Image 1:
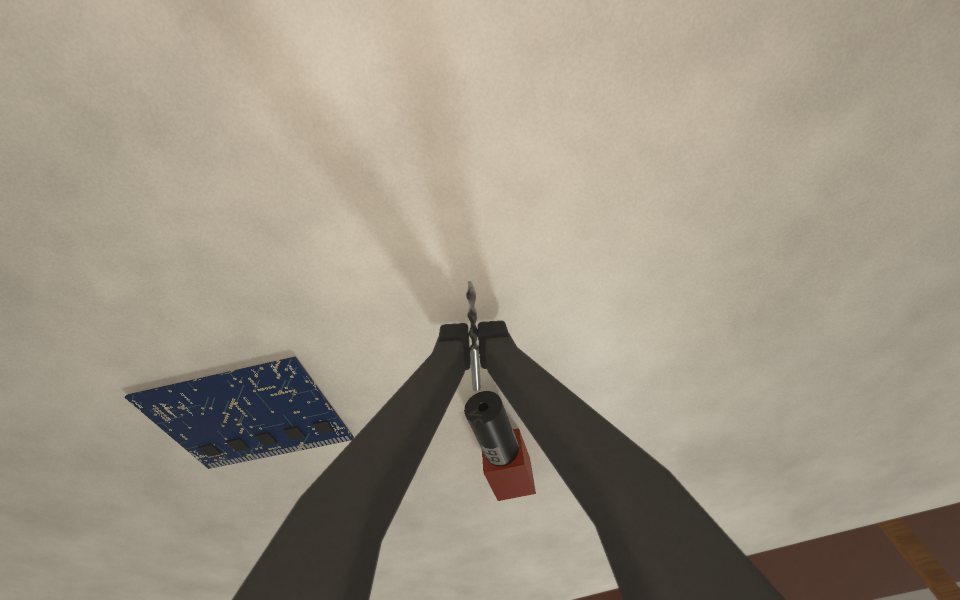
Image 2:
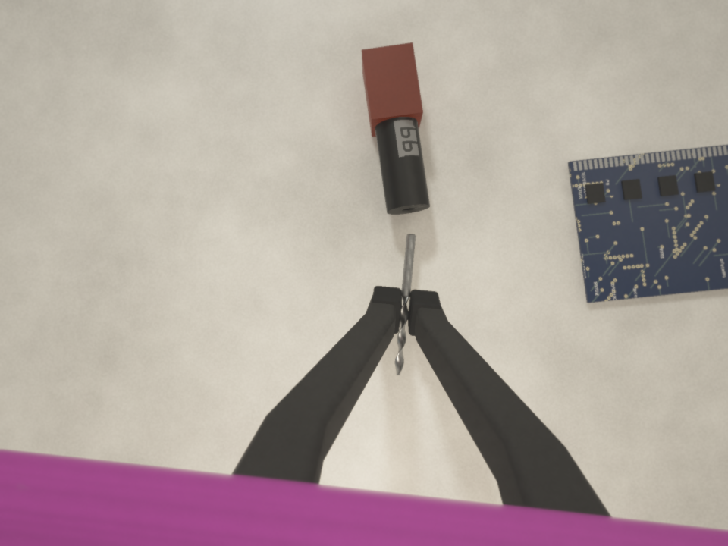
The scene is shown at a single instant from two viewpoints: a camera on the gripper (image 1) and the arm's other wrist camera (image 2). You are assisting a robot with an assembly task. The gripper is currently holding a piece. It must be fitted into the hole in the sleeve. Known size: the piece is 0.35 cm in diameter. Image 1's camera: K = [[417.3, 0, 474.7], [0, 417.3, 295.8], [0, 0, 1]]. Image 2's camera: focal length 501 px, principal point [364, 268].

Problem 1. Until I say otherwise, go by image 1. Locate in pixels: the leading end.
[476, 388]
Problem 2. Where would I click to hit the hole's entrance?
[482, 406]
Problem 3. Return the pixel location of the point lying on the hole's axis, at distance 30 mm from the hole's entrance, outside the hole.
[461, 357]
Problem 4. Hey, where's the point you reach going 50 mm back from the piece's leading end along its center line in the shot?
[470, 289]
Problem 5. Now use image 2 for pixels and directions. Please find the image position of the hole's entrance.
[408, 209]
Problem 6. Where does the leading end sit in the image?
[411, 234]
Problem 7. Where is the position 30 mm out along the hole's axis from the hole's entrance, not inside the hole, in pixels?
[419, 289]
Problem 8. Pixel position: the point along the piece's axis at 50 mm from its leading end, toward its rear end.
[398, 368]
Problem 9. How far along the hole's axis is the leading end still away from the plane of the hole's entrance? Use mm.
9.1 mm
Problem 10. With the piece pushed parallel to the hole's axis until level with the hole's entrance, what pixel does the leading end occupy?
[407, 210]
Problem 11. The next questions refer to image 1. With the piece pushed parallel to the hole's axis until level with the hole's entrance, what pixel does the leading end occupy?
[482, 402]
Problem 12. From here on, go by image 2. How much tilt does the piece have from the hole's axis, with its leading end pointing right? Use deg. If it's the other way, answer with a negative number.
13
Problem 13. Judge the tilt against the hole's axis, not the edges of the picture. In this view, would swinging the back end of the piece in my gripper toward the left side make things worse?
Yes
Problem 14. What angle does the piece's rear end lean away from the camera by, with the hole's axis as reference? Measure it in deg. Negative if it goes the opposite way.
-2
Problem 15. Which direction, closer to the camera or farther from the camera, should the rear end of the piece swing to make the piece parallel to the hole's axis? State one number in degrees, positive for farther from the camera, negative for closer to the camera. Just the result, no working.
2
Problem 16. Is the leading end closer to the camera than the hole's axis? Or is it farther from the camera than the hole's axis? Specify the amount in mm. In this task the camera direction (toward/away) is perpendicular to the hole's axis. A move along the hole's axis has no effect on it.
Farther, 2.4 mm
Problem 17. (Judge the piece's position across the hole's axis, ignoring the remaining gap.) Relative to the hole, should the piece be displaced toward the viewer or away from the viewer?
Toward the viewer
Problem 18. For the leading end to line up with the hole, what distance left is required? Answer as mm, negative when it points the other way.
-0.2
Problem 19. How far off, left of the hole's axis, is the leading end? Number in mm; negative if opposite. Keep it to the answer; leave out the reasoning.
0.2
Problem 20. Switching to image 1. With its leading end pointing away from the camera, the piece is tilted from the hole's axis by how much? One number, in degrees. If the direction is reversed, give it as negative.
4
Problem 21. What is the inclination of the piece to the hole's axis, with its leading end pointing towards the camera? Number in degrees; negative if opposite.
-4
